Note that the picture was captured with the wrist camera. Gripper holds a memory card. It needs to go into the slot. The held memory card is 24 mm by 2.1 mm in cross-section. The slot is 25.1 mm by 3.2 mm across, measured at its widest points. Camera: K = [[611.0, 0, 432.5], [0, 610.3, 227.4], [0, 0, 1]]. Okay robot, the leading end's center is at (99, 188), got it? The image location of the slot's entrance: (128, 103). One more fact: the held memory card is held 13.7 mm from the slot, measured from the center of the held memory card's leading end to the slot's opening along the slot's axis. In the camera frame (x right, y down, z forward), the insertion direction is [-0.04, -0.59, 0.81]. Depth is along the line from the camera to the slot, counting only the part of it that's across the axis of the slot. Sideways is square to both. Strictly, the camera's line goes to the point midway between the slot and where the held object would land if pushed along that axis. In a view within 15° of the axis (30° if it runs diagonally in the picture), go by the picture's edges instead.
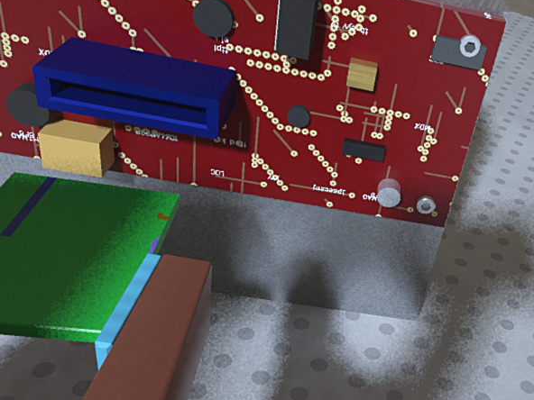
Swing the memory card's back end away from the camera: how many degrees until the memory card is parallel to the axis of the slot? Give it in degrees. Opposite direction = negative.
+3
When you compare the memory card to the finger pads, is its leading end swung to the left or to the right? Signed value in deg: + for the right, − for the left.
-5
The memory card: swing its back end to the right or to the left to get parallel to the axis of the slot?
Left
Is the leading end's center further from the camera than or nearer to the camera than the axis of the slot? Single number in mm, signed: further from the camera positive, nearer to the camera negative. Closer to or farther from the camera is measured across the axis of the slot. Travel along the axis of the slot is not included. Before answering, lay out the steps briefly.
Leading end at (99, 188), slot at (128, 103)
Gap along the axis ≈ 13.7 mm
Pushed straight in, it lands at (130, 147)
Its miss has a component of 34.5 px further from the camera
Scale that way ≈ 4.8 px/mm
Offset = 34.5 / 4.8 = 7.2 mm
Final answer: +7.2
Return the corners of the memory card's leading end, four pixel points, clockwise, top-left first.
(14, 171), (179, 193), (179, 204), (16, 182)
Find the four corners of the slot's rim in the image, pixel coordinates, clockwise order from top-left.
(47, 79), (205, 109), (205, 126), (50, 97)
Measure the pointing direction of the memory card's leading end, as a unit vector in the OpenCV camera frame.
[-0.10, -0.57, 0.82]
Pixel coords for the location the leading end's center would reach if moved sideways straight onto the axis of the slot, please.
(95, 141)
